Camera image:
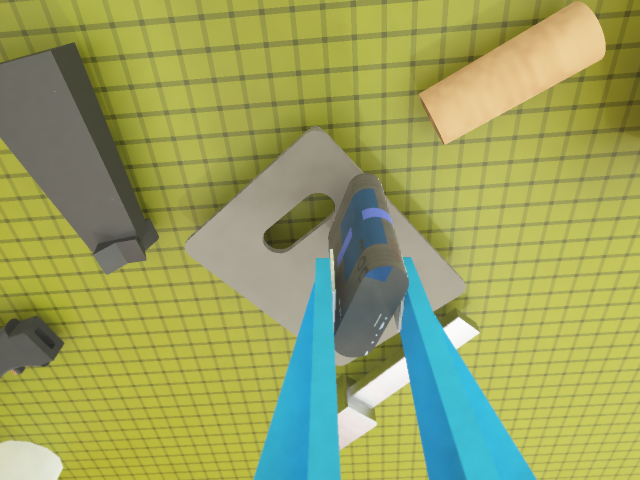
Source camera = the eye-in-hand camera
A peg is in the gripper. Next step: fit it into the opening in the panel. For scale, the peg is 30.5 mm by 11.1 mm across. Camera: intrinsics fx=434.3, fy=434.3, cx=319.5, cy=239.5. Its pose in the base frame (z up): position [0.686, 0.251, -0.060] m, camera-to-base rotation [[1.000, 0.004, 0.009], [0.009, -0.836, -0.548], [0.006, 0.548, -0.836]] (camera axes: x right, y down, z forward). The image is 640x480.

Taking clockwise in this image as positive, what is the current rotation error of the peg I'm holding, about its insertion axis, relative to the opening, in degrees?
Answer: -29°

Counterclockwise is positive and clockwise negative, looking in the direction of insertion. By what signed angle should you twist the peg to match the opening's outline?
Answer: -29°

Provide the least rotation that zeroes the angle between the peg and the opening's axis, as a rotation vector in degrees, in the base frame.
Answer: [0, 0, 0]

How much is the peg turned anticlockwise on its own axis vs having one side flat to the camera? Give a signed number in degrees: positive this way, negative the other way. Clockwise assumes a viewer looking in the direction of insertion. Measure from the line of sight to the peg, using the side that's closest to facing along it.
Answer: -28

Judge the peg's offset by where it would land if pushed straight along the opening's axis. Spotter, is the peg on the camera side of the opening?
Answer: Yes

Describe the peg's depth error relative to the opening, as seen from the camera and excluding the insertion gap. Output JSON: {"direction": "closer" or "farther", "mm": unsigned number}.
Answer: {"direction": "closer", "mm": 7.1}

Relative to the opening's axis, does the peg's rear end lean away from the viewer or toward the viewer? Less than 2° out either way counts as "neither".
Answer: neither

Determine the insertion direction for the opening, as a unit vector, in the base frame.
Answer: [0.00, 0.00, -1.00]

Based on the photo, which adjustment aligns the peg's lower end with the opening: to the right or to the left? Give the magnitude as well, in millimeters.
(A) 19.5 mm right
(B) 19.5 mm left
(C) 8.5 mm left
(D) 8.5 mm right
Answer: B

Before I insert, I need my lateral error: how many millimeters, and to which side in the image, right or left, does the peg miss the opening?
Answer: 19.5 mm, right

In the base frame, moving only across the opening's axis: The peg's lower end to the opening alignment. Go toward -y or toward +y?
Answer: -y

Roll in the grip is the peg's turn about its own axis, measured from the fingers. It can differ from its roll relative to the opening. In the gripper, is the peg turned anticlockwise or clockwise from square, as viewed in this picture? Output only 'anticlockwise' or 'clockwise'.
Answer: clockwise

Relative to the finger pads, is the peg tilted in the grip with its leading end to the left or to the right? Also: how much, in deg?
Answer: 0°

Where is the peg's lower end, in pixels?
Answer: (354, 213)

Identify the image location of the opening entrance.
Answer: (298, 224)

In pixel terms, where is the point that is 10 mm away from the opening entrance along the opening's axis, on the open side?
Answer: (297, 239)

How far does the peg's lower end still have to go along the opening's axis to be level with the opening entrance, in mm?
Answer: 5.9 mm

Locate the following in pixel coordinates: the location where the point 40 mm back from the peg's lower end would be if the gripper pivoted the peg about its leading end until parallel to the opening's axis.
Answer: (365, 290)

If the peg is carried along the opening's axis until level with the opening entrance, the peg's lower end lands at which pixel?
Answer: (352, 205)
